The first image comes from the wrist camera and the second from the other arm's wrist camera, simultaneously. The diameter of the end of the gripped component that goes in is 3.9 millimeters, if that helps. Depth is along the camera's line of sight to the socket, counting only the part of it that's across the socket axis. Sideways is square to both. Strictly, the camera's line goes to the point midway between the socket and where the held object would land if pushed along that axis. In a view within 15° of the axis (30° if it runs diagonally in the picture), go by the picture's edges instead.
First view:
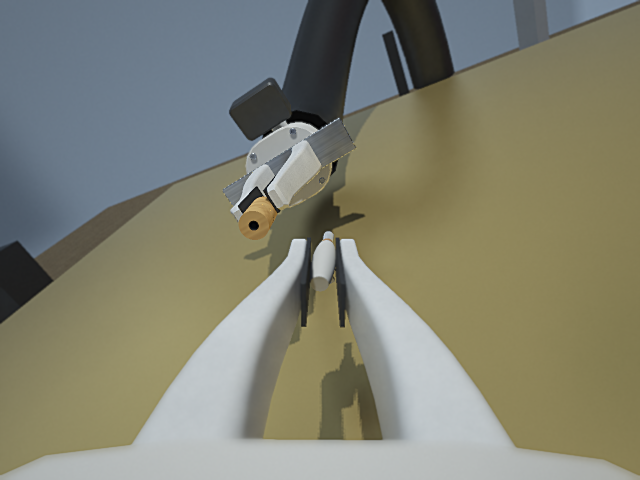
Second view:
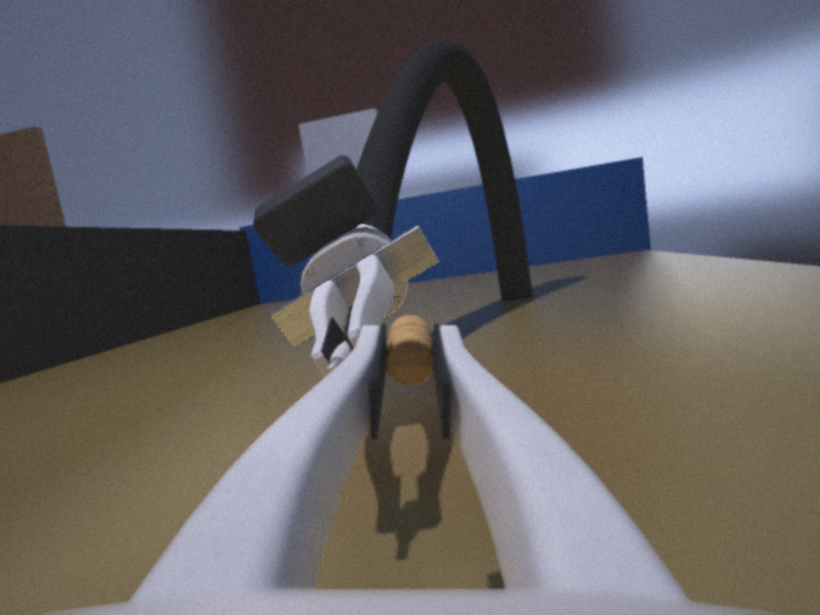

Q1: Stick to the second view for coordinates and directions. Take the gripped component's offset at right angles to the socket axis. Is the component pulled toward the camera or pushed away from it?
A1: pushed

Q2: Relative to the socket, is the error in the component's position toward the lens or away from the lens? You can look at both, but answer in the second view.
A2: Away from the lens

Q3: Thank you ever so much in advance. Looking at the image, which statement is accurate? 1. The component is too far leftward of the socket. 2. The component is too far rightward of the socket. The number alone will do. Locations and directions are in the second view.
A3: 1

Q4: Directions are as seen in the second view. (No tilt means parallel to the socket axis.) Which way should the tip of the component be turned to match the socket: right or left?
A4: Right

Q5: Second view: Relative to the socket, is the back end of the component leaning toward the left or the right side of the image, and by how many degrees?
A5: Toward the right side, 7 degrees

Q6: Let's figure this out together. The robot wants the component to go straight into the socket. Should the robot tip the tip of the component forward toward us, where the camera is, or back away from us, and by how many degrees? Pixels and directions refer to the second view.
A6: Back away from us, 2 degrees.

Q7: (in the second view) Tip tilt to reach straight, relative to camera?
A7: 2° away from the camera.
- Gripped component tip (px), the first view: (328, 235)
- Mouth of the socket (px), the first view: (253, 225)
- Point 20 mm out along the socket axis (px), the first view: (242, 243)
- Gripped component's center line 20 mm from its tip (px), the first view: (323, 261)
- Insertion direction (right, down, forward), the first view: [0.05, -0.36, 0.93]
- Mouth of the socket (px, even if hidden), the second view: (410, 335)
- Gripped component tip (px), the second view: (330, 372)
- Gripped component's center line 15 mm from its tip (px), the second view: (341, 359)
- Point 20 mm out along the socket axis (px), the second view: (410, 317)
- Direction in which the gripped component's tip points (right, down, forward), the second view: [-0.11, 0.19, -0.98]
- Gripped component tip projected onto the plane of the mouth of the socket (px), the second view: (325, 384)
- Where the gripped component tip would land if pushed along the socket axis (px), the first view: (329, 227)
